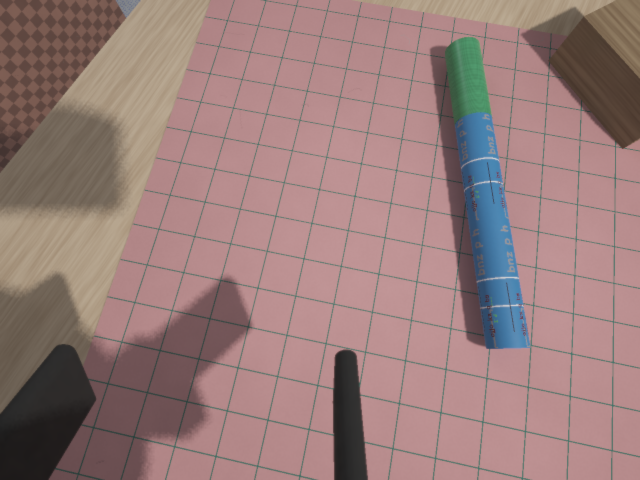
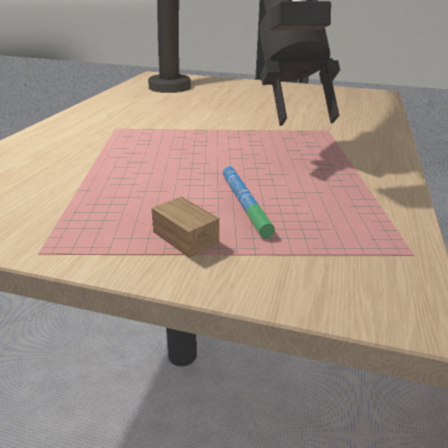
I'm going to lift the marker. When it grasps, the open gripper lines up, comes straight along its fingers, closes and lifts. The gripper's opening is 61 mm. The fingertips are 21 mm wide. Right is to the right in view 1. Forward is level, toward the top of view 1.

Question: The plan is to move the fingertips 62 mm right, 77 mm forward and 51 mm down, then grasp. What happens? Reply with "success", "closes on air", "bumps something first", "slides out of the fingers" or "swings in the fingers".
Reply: bumps something first

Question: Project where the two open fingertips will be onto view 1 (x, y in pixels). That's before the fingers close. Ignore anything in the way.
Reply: [329, 174] and [472, 176]

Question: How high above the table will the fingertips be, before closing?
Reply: 14 mm
